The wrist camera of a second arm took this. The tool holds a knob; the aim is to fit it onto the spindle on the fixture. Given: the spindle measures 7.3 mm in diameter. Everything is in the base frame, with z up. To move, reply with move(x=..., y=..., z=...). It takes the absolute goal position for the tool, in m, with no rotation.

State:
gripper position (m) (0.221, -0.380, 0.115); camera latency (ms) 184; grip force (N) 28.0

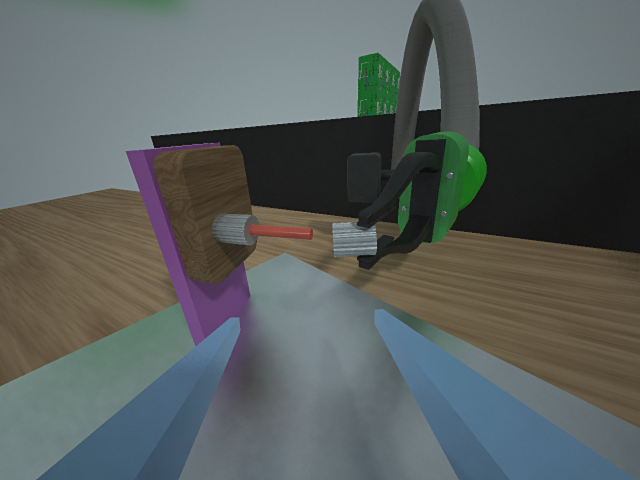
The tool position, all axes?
(0.221, -0.380, 0.115)
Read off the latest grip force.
28.0 N
